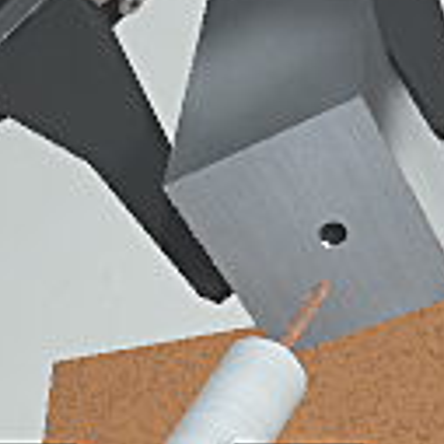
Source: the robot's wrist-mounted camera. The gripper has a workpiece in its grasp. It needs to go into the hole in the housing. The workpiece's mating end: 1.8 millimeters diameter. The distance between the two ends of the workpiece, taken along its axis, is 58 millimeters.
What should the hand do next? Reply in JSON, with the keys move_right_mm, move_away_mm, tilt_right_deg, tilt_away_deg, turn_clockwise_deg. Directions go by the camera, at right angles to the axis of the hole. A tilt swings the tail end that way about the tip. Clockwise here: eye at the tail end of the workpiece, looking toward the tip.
{"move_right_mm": 0.2, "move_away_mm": 13.6, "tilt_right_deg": 20, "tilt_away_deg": -3, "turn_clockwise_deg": 0}
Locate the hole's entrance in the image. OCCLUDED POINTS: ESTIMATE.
(333, 234)
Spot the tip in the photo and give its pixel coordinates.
(328, 277)
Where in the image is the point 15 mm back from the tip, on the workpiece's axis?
(278, 354)
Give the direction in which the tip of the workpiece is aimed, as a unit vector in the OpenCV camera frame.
[0.49, -0.71, 0.51]
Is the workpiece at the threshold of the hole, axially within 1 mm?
no
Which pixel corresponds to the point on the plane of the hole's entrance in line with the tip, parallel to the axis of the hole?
(339, 153)
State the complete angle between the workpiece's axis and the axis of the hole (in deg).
20
